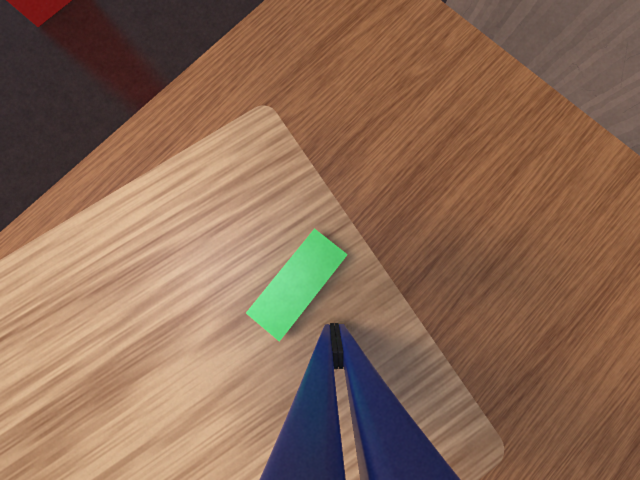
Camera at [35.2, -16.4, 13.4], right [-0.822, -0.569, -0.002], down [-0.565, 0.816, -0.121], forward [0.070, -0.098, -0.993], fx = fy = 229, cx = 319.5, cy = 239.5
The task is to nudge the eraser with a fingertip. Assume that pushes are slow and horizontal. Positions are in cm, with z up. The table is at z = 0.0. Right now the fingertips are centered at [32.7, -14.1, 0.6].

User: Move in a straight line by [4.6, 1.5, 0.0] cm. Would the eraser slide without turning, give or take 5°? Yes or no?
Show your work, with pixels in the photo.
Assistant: The push goes from [334, 330] to [248, 303].
In the photo, it goes mostly left.
The center of mass is at [298, 282].
The push's line passes below the center of mass.
Pushing left, below the center of mass, turns it clockwise.
Answer: No
